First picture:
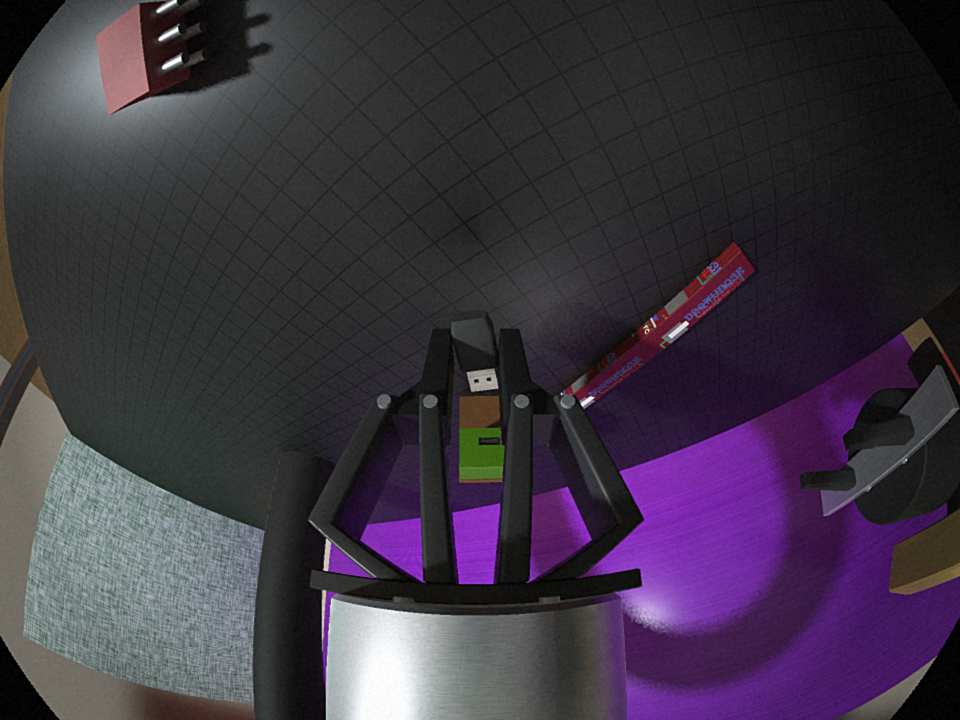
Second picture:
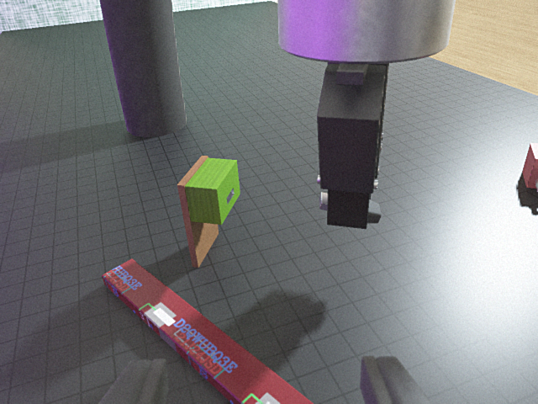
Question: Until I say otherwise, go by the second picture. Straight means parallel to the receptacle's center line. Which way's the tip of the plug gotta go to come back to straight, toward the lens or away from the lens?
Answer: Away
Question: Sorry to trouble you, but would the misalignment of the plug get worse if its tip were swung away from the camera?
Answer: No
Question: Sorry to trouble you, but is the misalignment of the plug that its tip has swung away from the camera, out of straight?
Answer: No
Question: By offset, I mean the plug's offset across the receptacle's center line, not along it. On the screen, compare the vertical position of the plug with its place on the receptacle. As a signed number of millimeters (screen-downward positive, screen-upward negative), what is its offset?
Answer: -2.6 mm
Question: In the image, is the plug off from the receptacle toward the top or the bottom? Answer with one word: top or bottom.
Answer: top
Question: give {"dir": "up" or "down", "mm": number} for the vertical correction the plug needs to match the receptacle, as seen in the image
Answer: {"dir": "down", "mm": 2.6}
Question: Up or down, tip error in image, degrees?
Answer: Up 7°
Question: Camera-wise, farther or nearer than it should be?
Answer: Farther
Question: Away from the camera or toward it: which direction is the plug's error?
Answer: Away from the camera.
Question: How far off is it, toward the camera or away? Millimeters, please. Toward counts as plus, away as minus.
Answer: -3.0 mm
